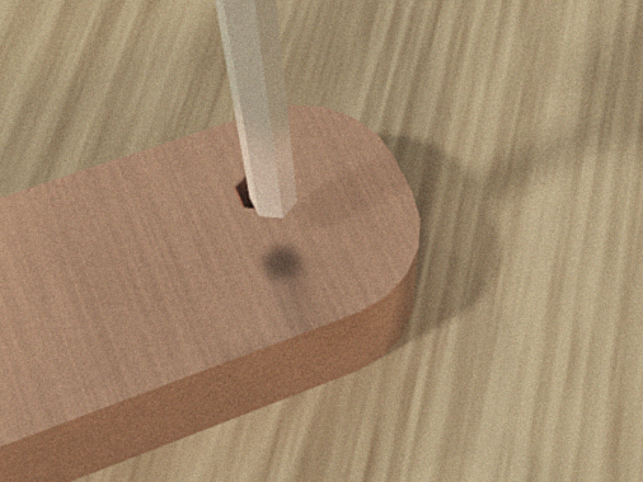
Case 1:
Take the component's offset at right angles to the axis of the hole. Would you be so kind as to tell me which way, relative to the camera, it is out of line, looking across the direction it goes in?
Toward the camera
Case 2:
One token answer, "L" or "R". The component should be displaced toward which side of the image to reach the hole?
L
